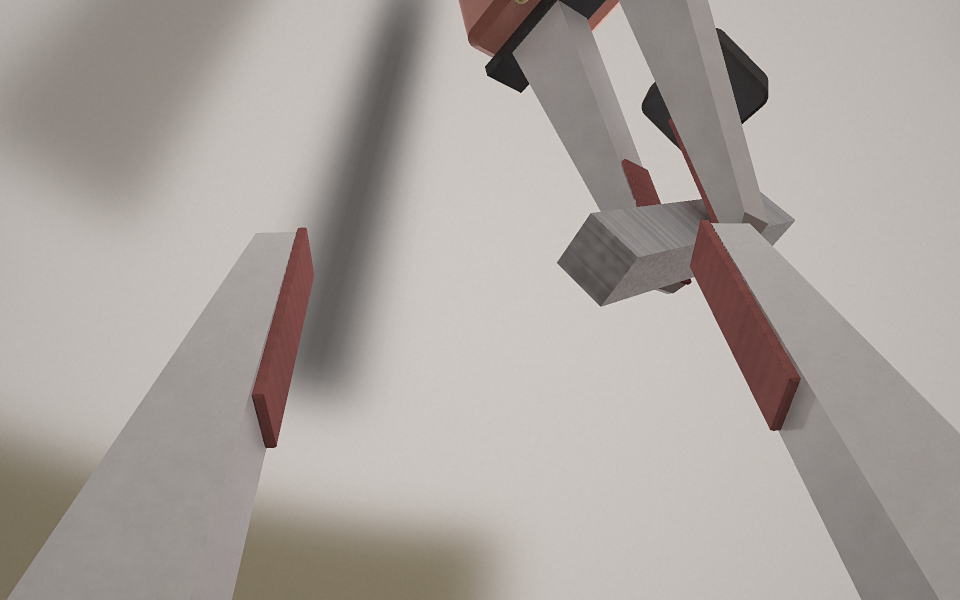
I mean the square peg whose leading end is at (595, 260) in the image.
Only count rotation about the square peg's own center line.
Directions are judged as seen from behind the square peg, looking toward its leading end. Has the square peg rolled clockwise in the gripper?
Yes

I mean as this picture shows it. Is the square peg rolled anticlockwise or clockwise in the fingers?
Anticlockwise
